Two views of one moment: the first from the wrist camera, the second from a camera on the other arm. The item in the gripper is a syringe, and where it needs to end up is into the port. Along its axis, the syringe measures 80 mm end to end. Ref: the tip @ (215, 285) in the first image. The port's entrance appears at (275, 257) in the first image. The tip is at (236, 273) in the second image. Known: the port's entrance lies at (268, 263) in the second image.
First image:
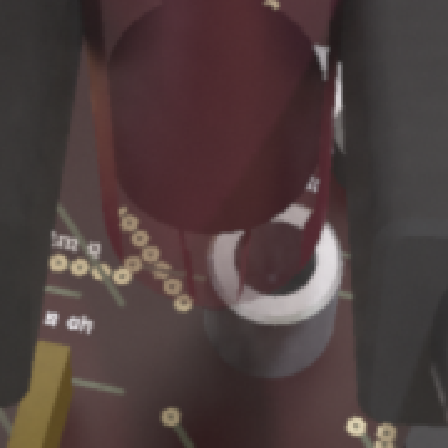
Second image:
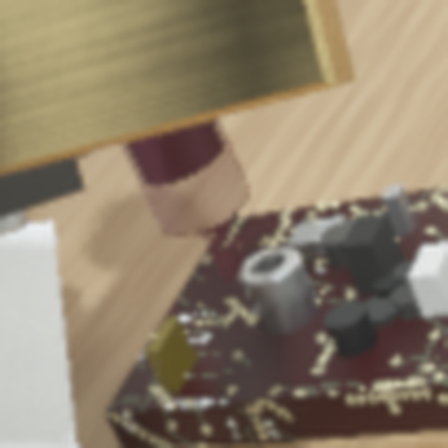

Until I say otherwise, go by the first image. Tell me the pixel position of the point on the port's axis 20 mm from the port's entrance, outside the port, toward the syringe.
(293, 101)
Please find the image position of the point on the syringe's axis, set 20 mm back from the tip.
(214, 127)
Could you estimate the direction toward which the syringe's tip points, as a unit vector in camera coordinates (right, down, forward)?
[-0.02, 0.62, 0.78]
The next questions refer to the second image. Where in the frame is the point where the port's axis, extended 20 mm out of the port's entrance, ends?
(217, 142)
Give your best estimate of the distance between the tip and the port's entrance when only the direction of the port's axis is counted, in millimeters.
1
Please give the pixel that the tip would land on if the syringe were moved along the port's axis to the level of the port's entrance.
(239, 280)
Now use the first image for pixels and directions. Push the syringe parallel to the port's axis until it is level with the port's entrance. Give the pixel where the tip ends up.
(215, 293)
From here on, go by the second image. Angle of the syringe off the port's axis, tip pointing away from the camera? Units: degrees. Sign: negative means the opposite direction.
-1
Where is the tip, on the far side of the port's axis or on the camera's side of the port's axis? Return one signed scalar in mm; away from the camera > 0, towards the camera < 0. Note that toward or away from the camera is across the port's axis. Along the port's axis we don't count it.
-1
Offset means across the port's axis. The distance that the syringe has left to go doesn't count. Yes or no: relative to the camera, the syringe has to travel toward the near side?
No
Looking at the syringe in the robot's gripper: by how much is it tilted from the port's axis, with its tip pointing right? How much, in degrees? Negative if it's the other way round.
2
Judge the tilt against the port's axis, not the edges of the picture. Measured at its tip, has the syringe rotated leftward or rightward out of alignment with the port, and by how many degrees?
Rightward, 2°
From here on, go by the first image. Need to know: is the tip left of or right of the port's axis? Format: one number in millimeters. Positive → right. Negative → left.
-4
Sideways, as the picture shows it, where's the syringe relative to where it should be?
Too far left
